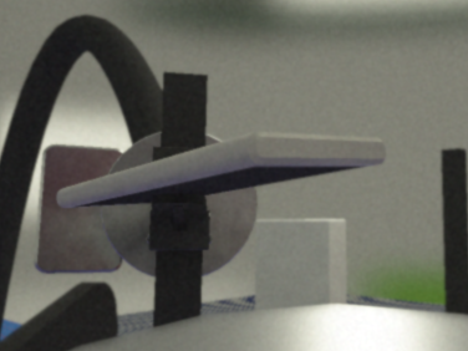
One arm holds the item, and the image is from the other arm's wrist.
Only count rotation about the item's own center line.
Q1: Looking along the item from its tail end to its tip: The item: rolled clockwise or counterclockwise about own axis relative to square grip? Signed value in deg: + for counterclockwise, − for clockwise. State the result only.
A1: -7
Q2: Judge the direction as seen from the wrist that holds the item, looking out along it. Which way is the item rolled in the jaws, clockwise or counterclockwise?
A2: clockwise
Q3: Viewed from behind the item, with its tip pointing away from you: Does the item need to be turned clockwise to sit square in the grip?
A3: no
